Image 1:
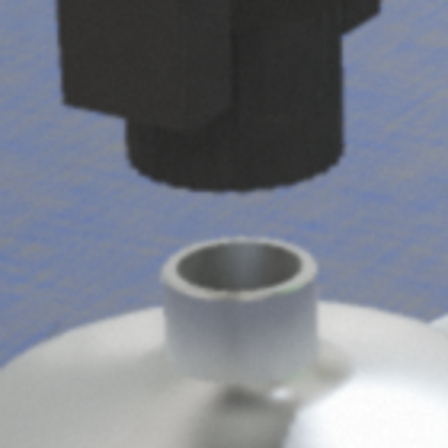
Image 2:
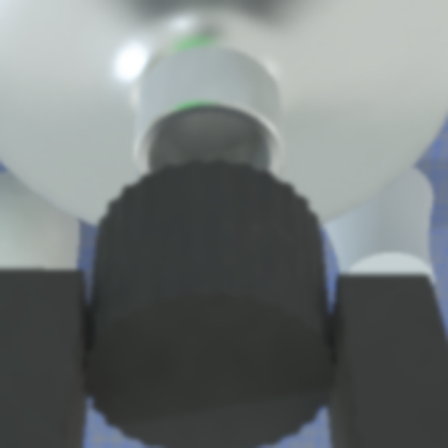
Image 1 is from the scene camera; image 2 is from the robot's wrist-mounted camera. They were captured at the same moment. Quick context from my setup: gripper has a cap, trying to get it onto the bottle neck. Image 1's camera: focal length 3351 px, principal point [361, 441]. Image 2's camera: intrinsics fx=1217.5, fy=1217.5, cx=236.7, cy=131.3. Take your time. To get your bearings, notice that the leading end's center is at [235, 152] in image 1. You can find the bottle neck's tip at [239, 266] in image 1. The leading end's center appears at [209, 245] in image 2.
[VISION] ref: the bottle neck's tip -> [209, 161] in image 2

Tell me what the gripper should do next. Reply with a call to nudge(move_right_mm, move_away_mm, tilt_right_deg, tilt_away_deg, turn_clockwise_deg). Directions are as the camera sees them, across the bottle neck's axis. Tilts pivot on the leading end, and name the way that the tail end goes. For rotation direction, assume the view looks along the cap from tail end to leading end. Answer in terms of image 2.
nudge(0.0, 0.1, 0, 0, 0)
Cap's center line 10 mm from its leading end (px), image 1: [232, 61]
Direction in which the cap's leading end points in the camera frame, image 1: [0.02, 0.90, 0.45]
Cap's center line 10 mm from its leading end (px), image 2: [209, 320]
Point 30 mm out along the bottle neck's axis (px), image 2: [209, 379]
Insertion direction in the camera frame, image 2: [-0.02, -0.63, 0.77]
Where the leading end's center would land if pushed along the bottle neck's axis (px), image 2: [209, 160]
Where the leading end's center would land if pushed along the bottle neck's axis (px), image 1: [239, 266]
